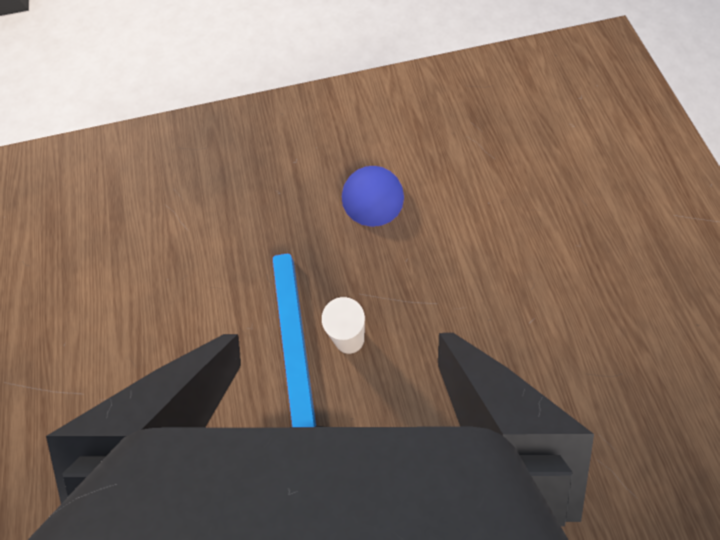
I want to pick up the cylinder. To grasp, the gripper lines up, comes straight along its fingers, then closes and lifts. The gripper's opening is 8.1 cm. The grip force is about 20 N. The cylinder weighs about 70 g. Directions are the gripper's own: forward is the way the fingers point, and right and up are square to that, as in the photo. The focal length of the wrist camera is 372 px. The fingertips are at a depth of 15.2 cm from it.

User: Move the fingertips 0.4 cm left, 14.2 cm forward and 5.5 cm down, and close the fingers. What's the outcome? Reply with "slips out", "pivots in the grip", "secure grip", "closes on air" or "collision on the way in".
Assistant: secure grip

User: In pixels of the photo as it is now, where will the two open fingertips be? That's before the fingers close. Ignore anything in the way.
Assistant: (296, 337) and (396, 336)

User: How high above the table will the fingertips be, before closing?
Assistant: 6.5 cm

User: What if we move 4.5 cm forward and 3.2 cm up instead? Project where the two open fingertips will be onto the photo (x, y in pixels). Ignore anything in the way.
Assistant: (263, 253) and (422, 252)

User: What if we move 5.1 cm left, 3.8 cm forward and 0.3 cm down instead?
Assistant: (165, 324) and (323, 323)

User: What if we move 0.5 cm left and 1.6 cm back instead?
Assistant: (212, 368) and (433, 367)

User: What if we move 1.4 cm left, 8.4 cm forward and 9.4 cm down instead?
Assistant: (270, 425) and (388, 424)
